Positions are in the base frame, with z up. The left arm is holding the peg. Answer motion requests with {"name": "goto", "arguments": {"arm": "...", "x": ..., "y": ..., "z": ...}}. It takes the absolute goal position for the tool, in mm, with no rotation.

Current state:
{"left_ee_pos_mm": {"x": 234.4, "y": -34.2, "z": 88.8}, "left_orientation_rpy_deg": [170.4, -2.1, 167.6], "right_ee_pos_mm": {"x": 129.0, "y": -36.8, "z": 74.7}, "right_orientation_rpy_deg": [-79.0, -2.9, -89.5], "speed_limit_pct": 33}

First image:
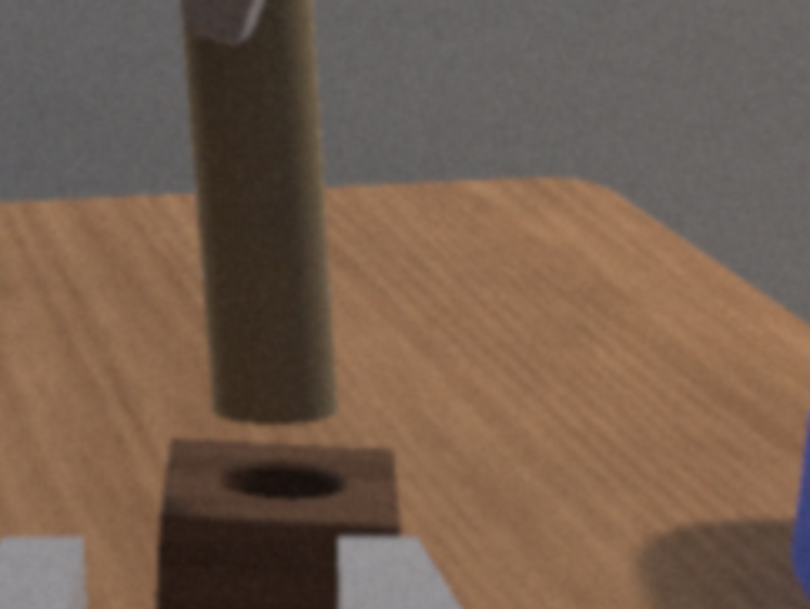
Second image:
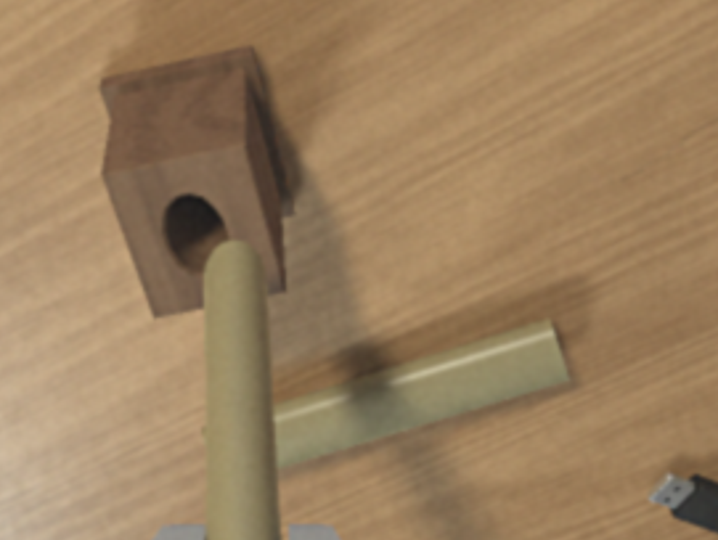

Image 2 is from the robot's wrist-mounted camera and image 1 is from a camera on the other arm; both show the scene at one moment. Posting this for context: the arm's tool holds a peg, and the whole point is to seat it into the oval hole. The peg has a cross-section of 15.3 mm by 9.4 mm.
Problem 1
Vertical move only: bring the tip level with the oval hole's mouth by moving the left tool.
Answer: {"name": "goto", "arguments": {"arm": "left", "x": 234.4, "y": -34.2, "z": 76.9}}
